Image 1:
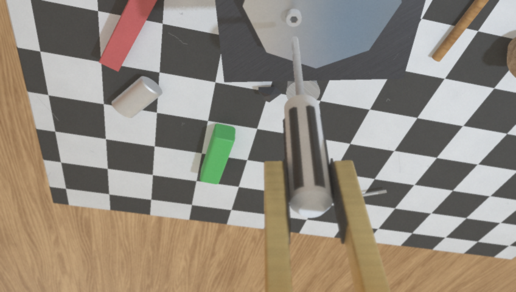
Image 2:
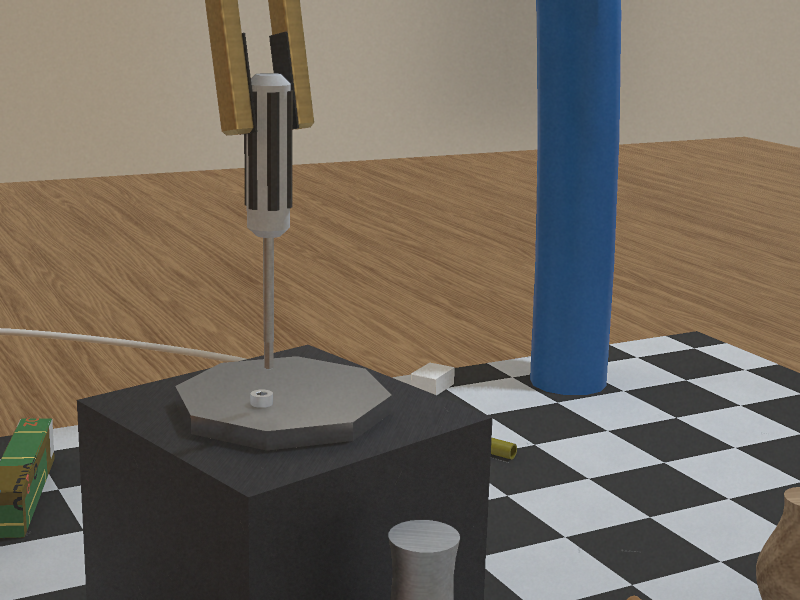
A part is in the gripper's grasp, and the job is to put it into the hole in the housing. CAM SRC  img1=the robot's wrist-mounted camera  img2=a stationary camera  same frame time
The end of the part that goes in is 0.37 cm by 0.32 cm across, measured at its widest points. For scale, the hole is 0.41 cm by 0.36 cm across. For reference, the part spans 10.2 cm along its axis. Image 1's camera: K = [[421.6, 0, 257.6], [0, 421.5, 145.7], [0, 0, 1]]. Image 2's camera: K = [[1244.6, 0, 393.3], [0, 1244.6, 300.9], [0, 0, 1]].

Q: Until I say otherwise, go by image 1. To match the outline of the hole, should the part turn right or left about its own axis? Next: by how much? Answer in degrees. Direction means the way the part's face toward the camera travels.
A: Unclear from this view: somewhere between 18 deg left and 13 deg right. A closer look or another angle would help.
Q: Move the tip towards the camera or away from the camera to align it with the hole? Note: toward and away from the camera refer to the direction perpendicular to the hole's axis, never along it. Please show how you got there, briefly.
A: Image 1: tip at (294, 39), hole at (293, 19)
Image 2: tip at (268, 368), hole at (261, 393)
Let g be the gap along the axis, d the offset away from image 1's camera, and s the offset to the right in image 1
s ≈ -0.5 mm
In image 1 it looks 9.2 mm out along the axis: 0.52 g + 0.85 d = 9.2
In image 2 it looks 8.8 mm out along the axis: 0.94 g - 0.25 d + 0.23 s = 8.8
Solving: g = 10.6 mm, d = 4.3 mm
So: towards
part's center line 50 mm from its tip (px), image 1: (301, 106)
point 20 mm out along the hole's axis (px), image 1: (296, 42)
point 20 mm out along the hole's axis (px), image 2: (261, 339)
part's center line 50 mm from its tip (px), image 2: (268, 228)
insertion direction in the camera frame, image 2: [-0.02, 0.96, 0.27]
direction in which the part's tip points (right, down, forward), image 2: [-0.03, 0.96, 0.27]
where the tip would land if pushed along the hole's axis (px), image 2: (268, 396)
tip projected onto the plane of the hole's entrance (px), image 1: (293, 27)
